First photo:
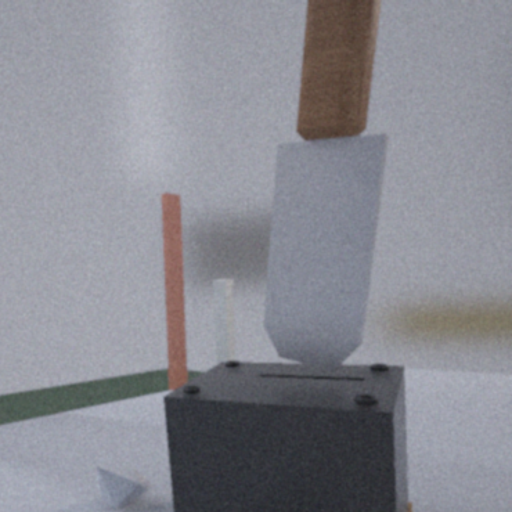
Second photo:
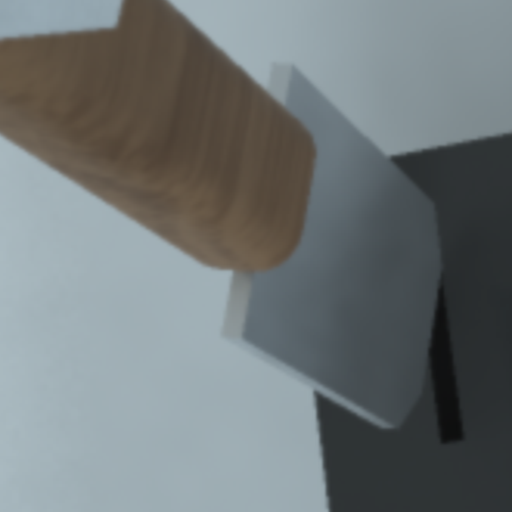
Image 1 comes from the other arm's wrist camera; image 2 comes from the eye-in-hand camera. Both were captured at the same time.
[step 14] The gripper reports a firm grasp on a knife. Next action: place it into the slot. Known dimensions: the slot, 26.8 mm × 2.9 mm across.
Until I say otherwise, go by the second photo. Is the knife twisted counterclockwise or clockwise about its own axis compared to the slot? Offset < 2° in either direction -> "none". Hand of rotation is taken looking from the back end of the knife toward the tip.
clockwise

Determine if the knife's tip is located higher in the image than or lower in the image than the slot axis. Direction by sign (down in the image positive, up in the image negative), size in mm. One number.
0.3

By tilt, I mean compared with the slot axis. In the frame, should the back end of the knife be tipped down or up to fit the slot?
down
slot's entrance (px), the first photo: [308, 377]
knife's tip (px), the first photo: [306, 363]
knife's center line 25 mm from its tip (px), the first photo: [316, 268]
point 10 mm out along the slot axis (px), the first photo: [306, 340]
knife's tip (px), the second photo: [427, 329]
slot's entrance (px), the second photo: [436, 328]
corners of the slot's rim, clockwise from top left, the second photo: [410, 219], [433, 214], [464, 440], [440, 444]
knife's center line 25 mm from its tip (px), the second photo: [361, 278]
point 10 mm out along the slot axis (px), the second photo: [411, 323]
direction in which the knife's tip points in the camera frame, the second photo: [0.22, 0.31, 0.93]
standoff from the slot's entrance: 3.7 mm
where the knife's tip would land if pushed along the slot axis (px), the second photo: [437, 331]
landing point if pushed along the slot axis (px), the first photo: [307, 377]
